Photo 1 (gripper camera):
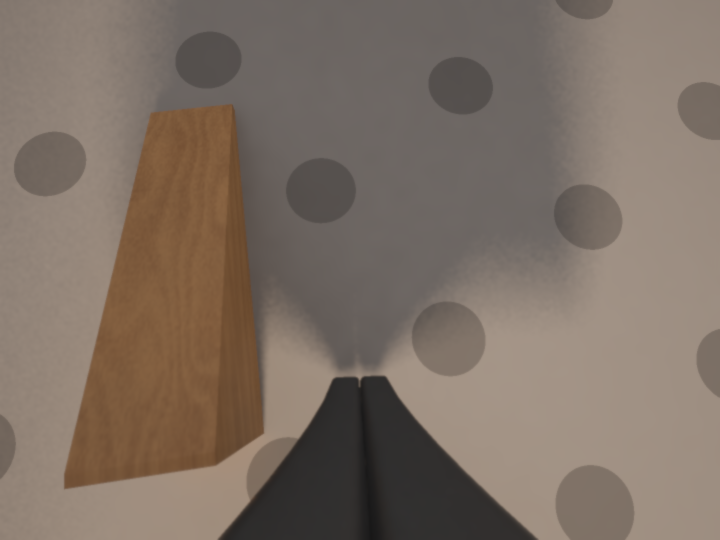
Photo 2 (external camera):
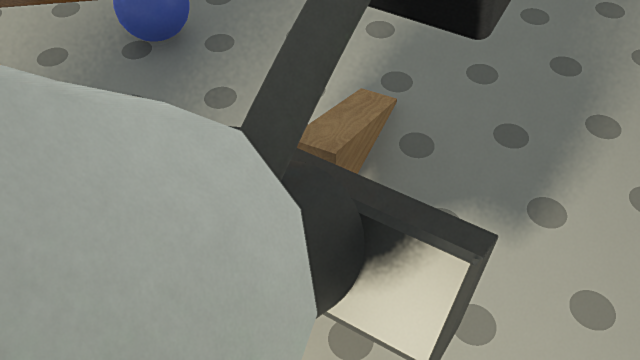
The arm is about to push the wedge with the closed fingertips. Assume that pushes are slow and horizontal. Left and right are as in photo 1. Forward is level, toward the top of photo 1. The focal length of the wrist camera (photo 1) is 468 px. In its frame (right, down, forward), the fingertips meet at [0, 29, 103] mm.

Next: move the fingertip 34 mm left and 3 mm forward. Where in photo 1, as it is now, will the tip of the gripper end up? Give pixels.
[202, 390]

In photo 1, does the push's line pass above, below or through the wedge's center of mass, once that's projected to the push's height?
Below it

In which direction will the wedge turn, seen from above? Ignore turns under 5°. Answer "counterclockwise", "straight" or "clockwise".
clockwise
